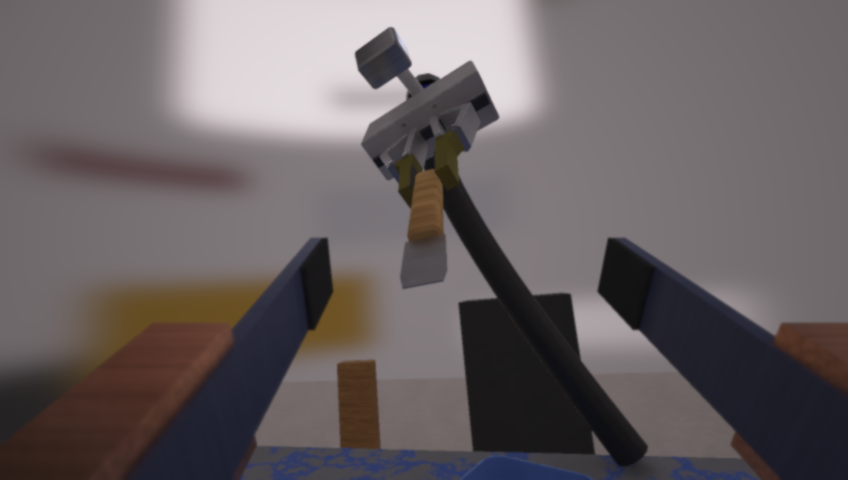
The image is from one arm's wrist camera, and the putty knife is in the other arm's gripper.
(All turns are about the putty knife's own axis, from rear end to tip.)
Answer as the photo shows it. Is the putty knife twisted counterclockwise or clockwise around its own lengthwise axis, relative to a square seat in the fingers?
clockwise
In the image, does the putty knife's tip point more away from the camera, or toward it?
toward
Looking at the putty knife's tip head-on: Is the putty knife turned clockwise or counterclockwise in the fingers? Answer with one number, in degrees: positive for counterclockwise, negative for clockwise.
-16
